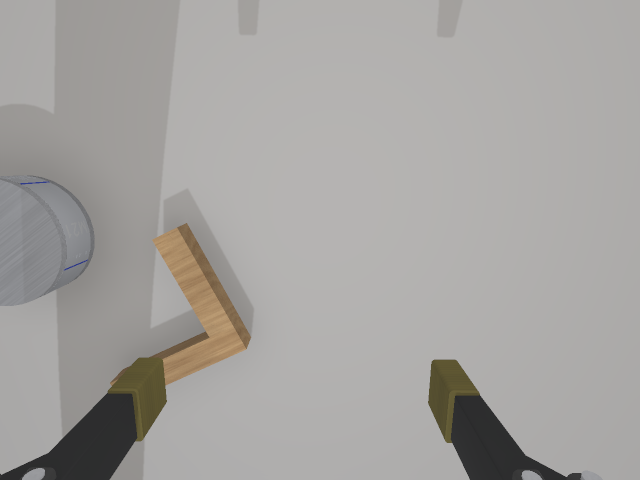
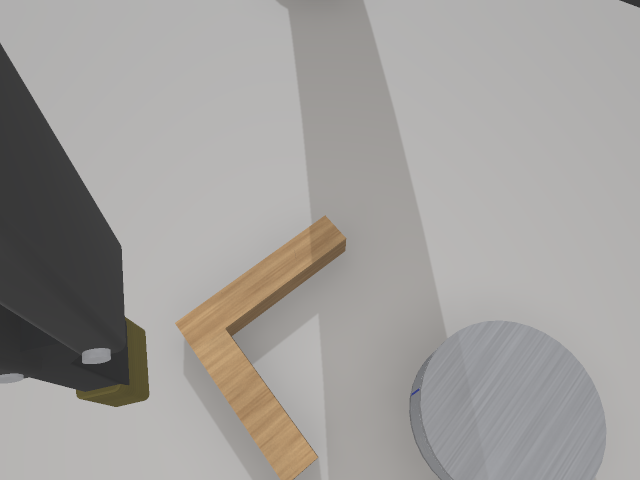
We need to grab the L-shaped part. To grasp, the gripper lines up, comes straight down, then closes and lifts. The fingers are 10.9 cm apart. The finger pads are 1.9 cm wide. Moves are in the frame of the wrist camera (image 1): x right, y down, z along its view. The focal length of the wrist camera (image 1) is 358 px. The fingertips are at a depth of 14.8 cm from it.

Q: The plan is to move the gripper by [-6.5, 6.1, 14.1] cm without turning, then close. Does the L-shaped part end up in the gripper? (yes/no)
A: no
